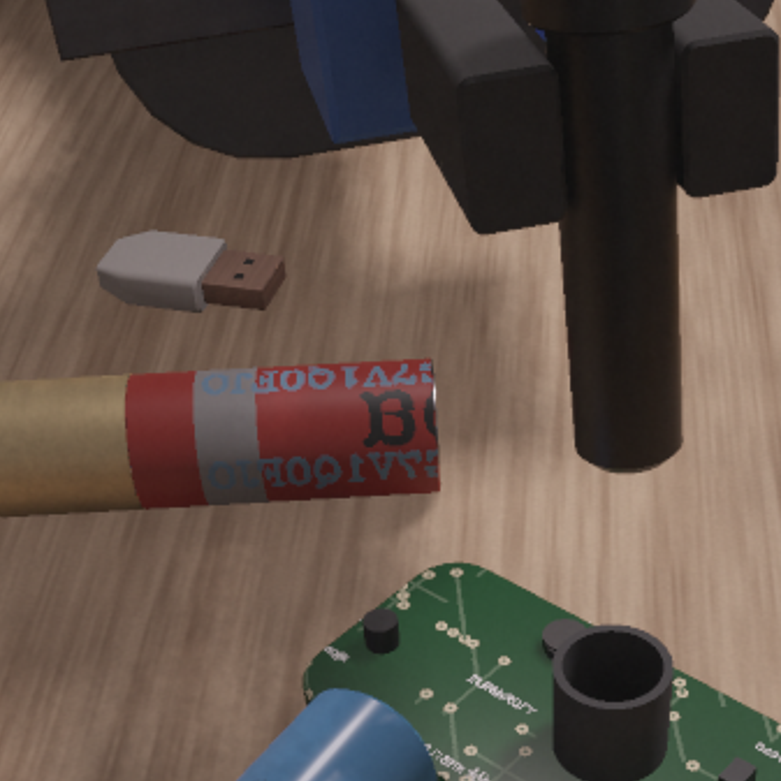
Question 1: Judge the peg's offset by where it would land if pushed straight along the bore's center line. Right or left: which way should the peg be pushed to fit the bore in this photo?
It should be pushed to the left.
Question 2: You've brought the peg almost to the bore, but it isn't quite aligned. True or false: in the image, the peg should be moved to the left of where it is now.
True
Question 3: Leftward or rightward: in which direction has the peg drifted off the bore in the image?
Rightward
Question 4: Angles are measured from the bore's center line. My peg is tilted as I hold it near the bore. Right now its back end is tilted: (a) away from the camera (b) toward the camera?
a
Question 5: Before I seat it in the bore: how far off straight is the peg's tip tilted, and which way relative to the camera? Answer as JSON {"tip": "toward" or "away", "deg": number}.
{"tip": "toward", "deg": 7.2}
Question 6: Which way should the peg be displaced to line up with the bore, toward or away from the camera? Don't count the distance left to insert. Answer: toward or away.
toward
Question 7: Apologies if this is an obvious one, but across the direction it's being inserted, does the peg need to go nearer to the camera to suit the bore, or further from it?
nearer
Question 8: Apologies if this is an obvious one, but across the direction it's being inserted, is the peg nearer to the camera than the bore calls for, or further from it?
further
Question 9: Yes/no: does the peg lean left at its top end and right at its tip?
yes
